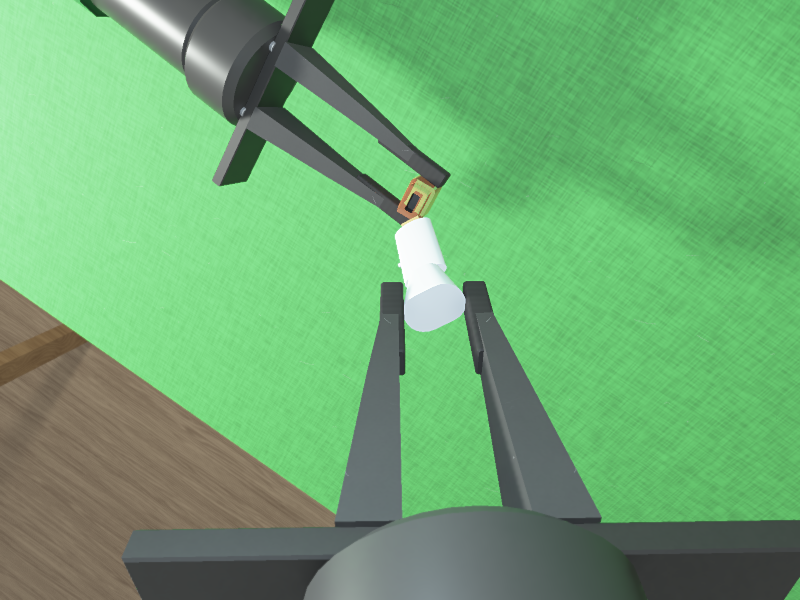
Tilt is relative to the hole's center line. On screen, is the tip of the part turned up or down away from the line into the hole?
up

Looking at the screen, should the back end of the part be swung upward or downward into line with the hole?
upward

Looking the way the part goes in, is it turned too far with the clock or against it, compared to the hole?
With it

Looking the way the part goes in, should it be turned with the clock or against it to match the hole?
Against it

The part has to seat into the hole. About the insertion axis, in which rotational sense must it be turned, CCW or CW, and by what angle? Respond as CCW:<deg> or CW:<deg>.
CCW:36

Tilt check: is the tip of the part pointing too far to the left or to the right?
left

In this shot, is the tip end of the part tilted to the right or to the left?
It's tilted to the left.

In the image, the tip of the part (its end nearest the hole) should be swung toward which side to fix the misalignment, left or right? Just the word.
right

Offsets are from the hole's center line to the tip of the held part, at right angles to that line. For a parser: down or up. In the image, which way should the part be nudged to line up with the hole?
up

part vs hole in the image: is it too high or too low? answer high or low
low

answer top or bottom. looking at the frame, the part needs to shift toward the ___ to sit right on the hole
top

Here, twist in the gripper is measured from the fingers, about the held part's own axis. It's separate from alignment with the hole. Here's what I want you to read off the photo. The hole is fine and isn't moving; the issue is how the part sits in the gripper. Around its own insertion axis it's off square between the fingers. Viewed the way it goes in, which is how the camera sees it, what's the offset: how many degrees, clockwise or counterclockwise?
28 degrees counterclockwise

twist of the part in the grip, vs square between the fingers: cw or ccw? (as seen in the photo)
ccw

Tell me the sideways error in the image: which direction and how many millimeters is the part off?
Right, 6 mm

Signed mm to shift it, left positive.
6 mm
